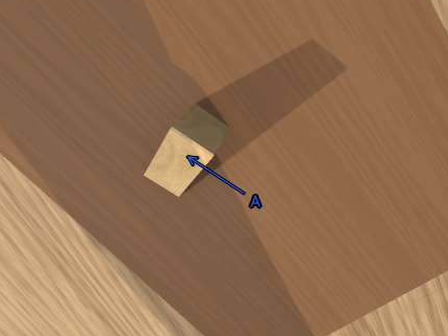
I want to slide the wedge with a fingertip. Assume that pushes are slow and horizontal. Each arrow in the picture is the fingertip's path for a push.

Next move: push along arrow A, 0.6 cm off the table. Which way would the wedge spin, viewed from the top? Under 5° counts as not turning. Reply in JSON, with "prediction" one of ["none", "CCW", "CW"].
{"prediction": "CW"}
